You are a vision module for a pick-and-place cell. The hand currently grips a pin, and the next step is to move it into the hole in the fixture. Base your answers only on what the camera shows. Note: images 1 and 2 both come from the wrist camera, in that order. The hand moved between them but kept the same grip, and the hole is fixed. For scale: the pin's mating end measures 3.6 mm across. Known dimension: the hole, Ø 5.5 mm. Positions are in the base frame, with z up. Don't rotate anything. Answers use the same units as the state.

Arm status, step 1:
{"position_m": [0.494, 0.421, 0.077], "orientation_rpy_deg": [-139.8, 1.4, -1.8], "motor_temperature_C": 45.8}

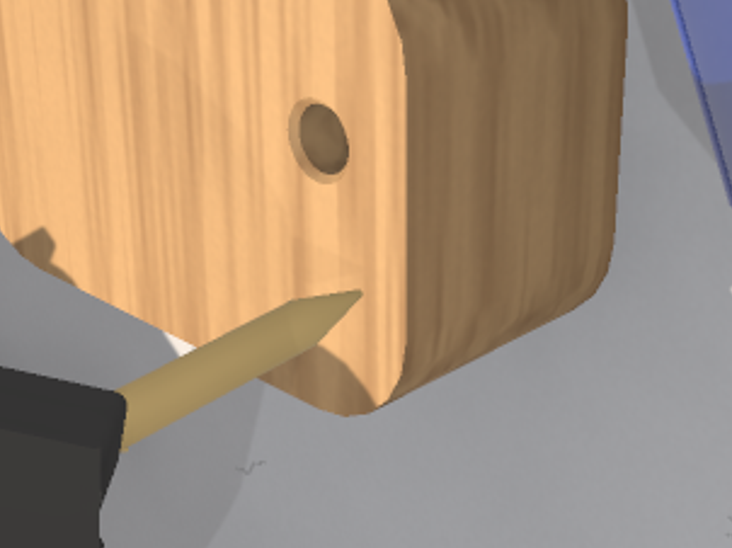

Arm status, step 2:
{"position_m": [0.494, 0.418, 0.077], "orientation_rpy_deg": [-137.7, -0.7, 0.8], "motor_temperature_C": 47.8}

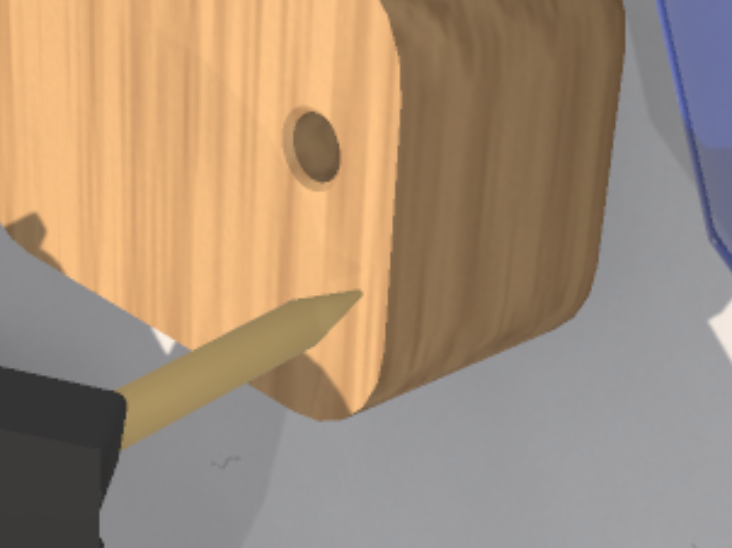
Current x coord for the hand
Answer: 0.494 m
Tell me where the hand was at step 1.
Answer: [0.494, 0.421, 0.077]
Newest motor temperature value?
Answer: 47.8 C
